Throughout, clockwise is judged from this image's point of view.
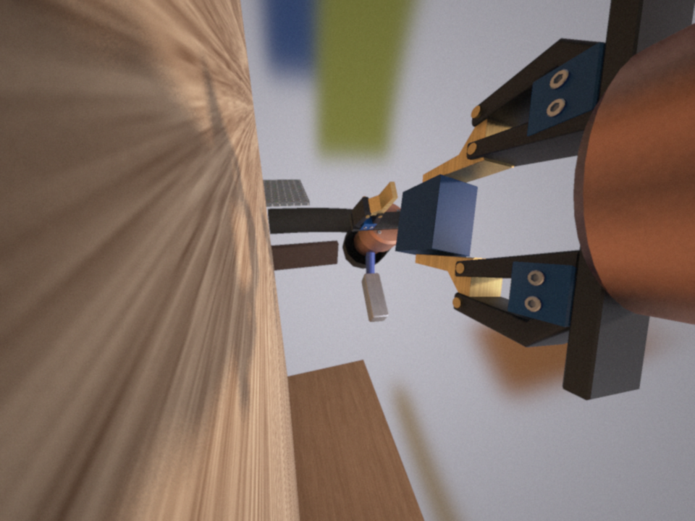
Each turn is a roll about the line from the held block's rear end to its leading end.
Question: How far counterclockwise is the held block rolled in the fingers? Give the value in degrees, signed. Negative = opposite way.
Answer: -5

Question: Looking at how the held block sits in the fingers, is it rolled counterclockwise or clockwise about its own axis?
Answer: clockwise
